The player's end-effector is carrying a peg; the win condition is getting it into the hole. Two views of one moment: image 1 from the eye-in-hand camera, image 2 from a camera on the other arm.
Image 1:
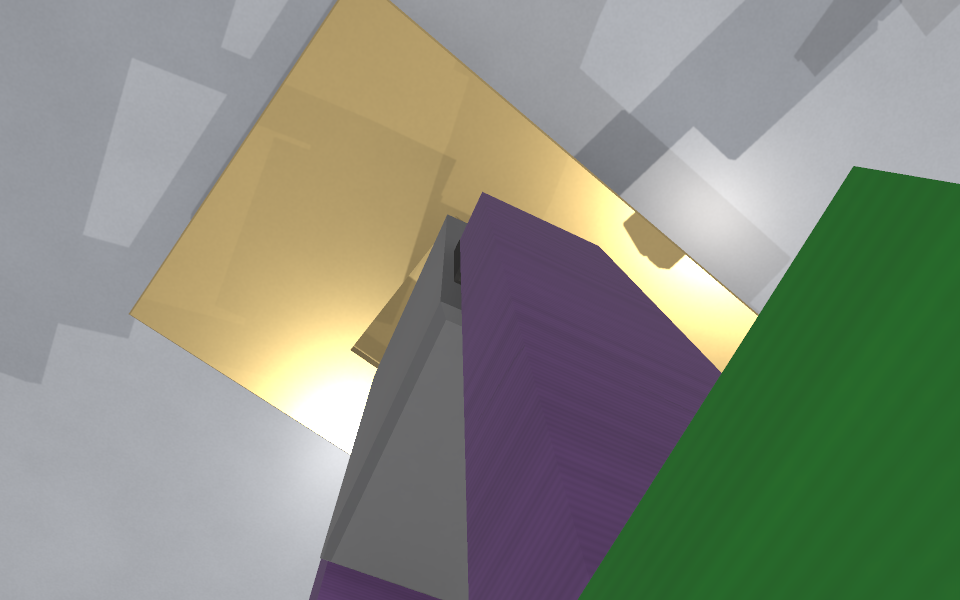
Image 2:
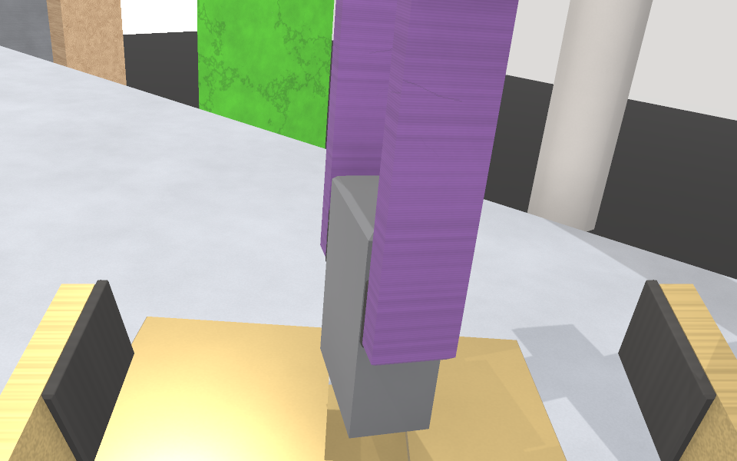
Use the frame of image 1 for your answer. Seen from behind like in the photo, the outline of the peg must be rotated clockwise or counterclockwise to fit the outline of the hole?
clockwise

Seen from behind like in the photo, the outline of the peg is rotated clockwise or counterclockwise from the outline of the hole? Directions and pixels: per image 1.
counterclockwise

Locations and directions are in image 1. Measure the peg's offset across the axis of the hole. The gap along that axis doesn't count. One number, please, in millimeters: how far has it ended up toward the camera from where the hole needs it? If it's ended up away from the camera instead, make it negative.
+3.7 mm

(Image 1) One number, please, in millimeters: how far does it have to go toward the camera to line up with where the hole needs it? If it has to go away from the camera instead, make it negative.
-3.7 mm

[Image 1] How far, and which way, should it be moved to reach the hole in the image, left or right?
2.9 mm left

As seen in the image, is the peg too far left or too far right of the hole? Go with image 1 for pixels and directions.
Too far right

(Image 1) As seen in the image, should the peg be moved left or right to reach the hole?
Left
